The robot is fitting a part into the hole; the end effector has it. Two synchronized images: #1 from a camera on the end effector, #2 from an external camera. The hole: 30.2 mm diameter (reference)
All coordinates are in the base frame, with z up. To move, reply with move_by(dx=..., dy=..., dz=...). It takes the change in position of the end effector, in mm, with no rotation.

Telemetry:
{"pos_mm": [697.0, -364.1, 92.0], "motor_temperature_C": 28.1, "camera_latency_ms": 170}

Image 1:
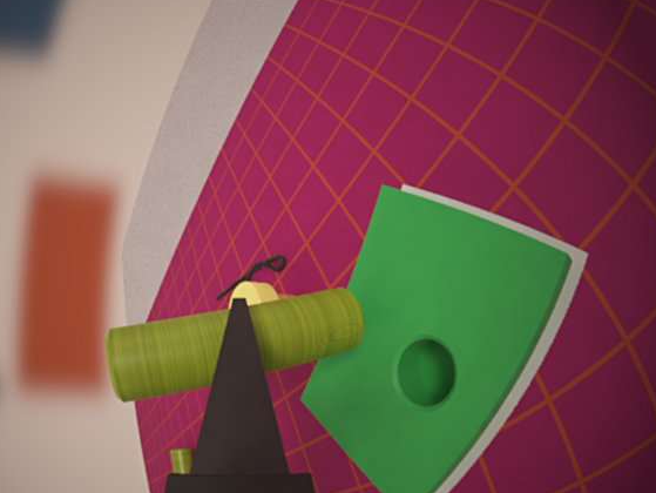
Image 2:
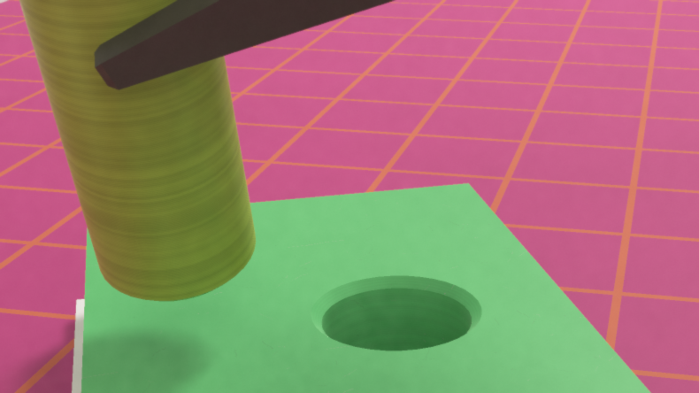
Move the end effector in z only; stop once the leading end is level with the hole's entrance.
move_by(dx=0.0, dy=0.0, dz=-14.3)
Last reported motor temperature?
28.1 C
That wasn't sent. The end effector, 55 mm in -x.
move_by(dx=-55.0, dy=0.0, dz=0.0)
